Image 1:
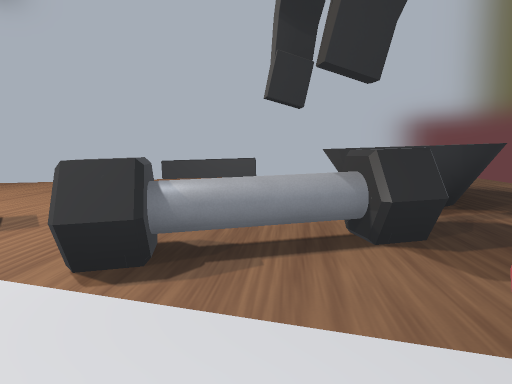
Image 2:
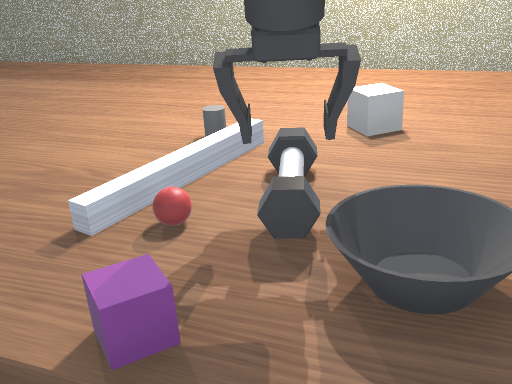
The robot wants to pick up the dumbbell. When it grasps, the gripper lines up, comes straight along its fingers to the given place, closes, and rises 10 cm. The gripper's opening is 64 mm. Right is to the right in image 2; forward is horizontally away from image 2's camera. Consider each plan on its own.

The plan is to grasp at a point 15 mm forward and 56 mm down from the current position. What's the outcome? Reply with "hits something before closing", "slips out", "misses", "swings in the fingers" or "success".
success

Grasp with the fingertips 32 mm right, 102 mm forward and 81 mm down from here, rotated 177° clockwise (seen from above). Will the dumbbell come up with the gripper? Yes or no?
No

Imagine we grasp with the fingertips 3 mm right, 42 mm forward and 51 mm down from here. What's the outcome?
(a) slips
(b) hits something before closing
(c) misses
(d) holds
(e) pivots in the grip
d

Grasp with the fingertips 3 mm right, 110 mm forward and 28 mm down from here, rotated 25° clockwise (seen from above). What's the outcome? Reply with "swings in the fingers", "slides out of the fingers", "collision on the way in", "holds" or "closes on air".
slides out of the fingers

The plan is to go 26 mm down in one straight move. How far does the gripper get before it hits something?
All the way

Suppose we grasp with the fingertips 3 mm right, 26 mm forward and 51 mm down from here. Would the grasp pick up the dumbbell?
Yes

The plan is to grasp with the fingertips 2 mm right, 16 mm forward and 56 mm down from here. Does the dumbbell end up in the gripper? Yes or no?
Yes

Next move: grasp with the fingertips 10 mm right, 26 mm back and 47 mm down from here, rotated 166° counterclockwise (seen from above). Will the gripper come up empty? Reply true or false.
true

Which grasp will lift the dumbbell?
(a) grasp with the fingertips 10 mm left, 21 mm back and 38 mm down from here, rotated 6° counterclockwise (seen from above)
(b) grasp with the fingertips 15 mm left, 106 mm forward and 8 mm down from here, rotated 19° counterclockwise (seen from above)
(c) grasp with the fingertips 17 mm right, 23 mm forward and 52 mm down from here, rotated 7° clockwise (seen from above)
(c)

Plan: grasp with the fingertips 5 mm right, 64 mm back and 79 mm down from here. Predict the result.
A finger hits the bowl on the way in.

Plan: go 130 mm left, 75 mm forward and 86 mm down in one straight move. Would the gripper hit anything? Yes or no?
Yes

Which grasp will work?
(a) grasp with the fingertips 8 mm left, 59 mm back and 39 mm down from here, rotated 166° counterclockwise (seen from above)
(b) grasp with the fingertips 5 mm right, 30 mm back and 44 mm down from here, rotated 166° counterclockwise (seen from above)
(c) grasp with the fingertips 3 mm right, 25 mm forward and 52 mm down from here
(c)
